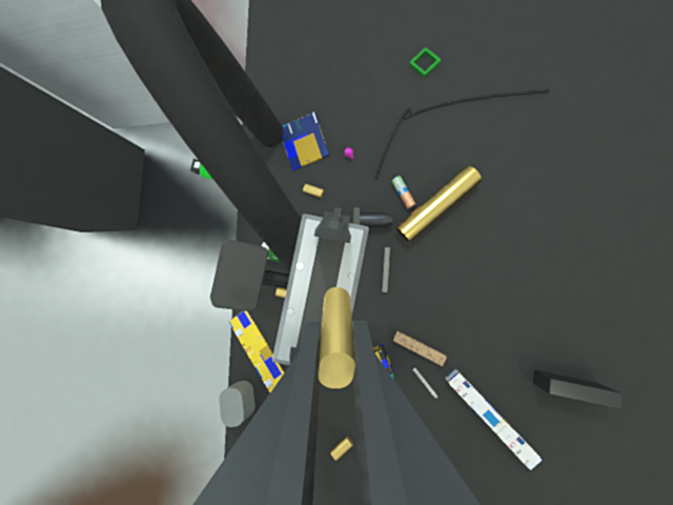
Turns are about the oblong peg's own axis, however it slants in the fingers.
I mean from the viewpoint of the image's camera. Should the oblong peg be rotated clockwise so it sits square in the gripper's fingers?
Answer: No
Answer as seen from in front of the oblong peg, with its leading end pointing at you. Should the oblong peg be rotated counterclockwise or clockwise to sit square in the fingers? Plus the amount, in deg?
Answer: 7° clockwise
